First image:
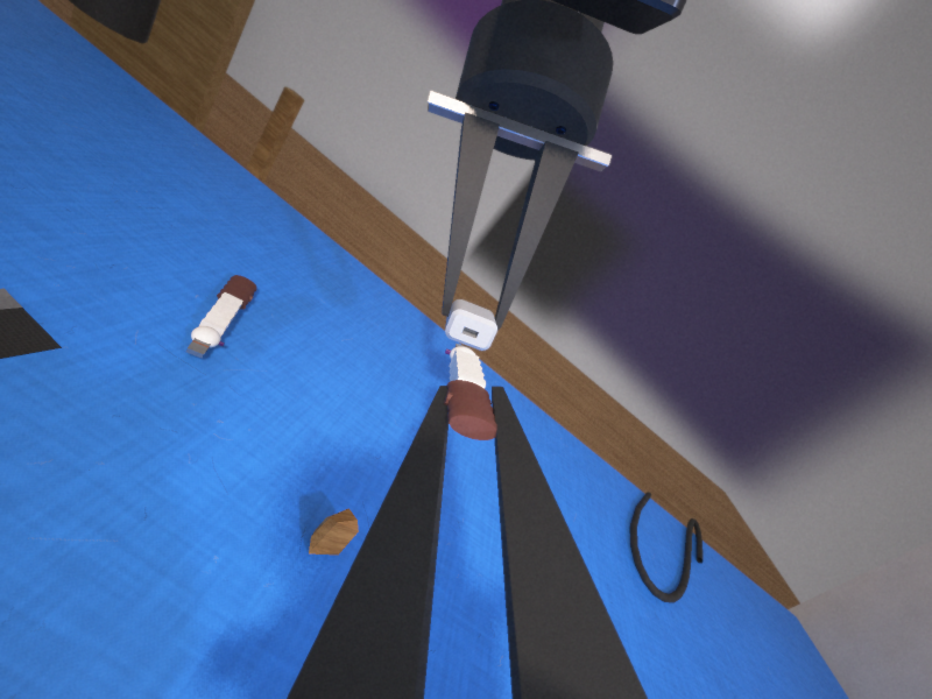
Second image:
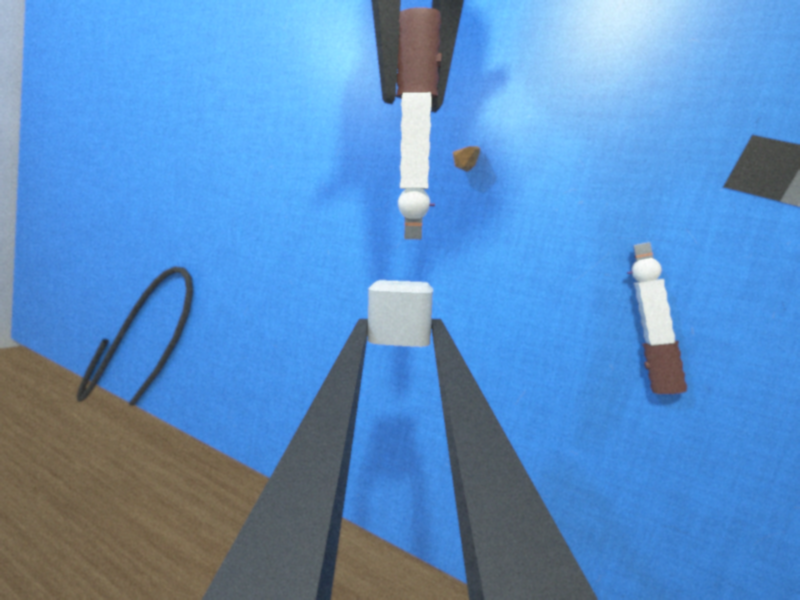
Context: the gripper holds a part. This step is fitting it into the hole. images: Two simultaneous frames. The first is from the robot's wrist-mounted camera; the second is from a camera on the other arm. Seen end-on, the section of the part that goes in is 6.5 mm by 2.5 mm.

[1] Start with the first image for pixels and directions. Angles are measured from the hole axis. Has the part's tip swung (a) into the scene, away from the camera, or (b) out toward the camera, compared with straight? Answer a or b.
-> a
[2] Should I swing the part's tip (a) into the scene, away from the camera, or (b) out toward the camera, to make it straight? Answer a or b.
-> b
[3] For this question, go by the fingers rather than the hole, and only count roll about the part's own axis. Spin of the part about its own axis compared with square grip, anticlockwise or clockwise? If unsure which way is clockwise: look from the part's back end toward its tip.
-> clockwise
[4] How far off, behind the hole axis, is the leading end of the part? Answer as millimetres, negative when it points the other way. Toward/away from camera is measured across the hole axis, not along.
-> 1.2
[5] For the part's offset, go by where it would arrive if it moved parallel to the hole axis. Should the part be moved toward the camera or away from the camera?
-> toward the camera
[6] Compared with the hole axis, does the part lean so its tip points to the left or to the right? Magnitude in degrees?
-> left, 2 degrees
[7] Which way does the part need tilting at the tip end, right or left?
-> Right
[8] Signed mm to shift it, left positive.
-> -4.0 mm
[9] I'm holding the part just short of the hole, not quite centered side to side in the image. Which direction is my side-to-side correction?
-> Rightward.
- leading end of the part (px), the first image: x=462, y=348
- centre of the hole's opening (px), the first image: x=470, y=333
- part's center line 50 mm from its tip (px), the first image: x=468, y=394
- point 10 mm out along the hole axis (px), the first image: x=470, y=340
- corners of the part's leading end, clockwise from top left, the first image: x=456, y=343, x=470, y=347, x=468, y=353, x=454, y=348
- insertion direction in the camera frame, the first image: [-0.02, -0.36, 0.93]
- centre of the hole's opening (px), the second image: x=402, y=283
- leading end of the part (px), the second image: x=413, y=239
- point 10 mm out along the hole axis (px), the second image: x=403, y=256
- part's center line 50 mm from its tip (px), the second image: x=417, y=88
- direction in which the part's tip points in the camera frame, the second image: [-0.02, 0.97, 0.25]
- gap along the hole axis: 16.3 mm
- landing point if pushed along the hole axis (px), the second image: x=411, y=282
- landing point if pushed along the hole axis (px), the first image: x=461, y=335
